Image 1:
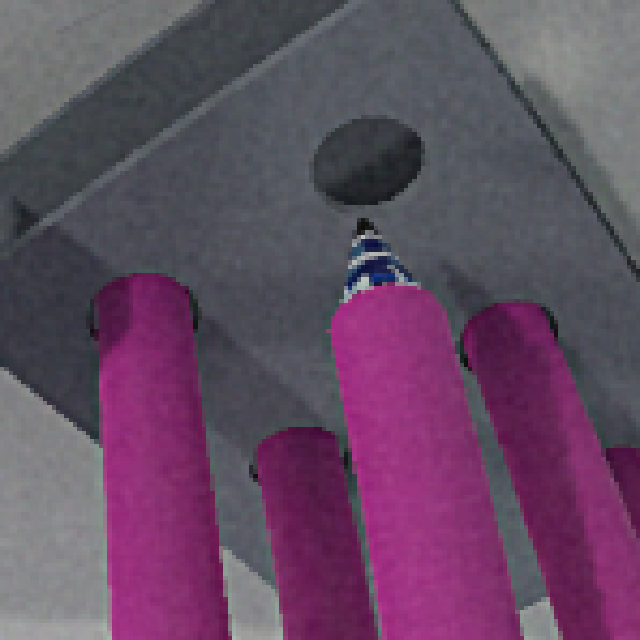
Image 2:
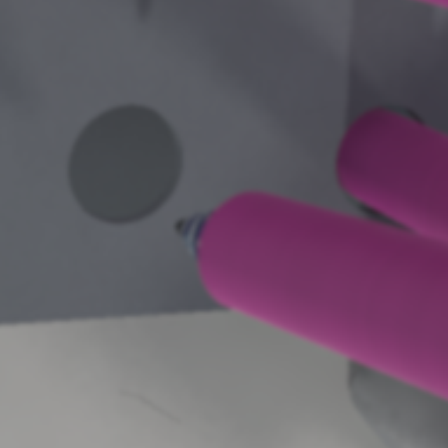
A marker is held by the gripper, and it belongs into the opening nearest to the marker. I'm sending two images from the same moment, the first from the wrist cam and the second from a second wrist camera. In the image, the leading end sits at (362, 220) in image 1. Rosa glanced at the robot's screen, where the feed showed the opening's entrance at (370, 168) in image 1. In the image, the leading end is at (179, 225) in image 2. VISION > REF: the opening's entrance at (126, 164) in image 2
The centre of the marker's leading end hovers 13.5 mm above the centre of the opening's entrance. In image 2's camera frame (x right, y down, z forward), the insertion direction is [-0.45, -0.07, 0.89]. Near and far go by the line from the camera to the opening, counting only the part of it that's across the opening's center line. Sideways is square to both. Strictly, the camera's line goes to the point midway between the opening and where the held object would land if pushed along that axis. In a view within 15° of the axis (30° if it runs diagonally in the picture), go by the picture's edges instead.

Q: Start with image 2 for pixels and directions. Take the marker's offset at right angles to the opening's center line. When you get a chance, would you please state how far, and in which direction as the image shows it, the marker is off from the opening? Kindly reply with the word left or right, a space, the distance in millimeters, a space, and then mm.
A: right 1 mm
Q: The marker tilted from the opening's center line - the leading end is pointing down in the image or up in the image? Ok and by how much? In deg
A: down, 6 deg
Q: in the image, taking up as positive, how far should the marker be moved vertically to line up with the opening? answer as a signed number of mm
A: +4 mm
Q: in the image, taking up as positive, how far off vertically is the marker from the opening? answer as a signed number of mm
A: -4 mm
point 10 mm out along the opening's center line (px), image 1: (387, 215)
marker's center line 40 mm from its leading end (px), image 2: (390, 298)
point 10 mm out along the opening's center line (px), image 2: (156, 185)
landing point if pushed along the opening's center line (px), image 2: (138, 194)
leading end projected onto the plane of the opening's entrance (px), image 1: (340, 156)
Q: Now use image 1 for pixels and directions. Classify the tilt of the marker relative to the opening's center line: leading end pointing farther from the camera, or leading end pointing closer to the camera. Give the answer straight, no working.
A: closer
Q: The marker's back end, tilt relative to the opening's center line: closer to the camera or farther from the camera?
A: farther
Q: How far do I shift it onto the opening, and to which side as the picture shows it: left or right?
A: 3 mm to the right
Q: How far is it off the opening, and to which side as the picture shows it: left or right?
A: 3 mm to the left
